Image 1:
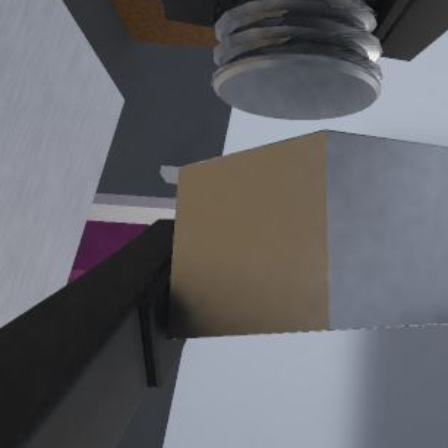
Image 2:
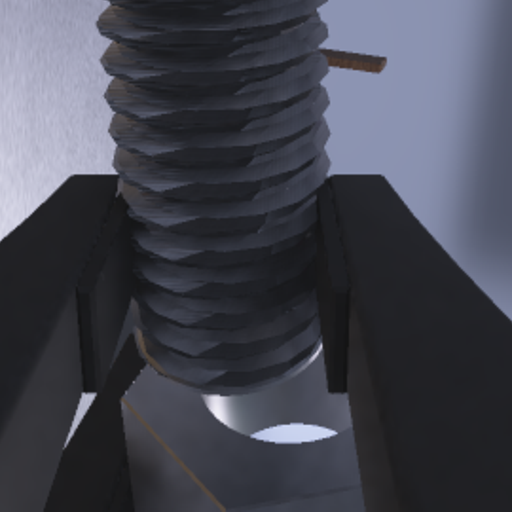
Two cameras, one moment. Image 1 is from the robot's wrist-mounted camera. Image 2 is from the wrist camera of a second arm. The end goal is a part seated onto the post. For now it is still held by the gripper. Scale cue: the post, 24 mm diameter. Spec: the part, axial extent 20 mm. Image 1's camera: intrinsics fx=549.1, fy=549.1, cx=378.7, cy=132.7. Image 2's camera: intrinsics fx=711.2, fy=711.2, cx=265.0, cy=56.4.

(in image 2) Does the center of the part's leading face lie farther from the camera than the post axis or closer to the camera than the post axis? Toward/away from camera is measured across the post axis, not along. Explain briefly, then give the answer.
Image 2: leading end at [290, 369], post at [233, 325]
Image 1: leading end at [337, 180], post at [299, 96]
Let g be the gap along the axis, d the offset away from image 2's camera, and s the offset to the right in image 2
s ≈ 6.9 mm
In image 2 it looks 6.1 mm out along the axis: 0.76 g - 0.65 d + 0.03 s = 6.1
In image 1 it looks 12.0 mm out along the axis: 0.94 g + 0.33 d + 0.08 s = 12.0
Solving: g = 10.9 mm, d = 3.7 mm
Answer: farther
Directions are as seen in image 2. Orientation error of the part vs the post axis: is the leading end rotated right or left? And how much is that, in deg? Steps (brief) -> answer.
Leading end at [290, 369]
20 mm back along its center line: [296, 489]
If it were straight, that would be at [294, 480]
The difference has a component of 1.0 px right
At about 7.09 px/mm, that's 1.0 / 7.09 = 0.1 mm
Its tail end leans asin(0.1 / 20) = 0° that way
Answer: 0 degrees
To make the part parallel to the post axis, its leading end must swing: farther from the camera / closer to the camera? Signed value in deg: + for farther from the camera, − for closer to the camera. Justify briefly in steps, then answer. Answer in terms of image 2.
Leading end at [290, 369]
20 mm back along its center line: [296, 489]
If it were straight, that would be at [294, 480]
The difference has a component of 8.8 px closer to the camera
At about 6.45 px/mm, that's 8.8 / 6.45 = 1.4 mm
Its tail end leans asin(1.4 / 20) = 4° that way, so its leading end points farther from the camera
Answer: -4
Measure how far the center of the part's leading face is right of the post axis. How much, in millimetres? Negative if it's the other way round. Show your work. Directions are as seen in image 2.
Leading end at [290, 369], post at [233, 325]
Gap along the axis ≈ 10.9 mm
Pushed straight on, it lands at [288, 301]
Its miss has a component of 55.8 px right
Scale that way ≈ 8.04 px/mm
Offset = 55.8 / 8.04 = 6.9 mm
Answer: 6.9
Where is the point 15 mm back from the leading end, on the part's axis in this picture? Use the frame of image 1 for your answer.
[340, 287]
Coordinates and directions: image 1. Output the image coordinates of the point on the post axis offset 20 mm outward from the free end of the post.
[296, 241]
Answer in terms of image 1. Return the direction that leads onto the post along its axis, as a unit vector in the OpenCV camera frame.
[-0.02, -0.96, 0.28]
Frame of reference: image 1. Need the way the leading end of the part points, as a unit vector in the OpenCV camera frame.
[-0.05, -0.94, 0.34]
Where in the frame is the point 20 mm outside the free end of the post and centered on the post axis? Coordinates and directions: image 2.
[241, 448]
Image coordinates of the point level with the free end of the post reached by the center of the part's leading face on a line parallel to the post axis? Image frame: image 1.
[337, 110]
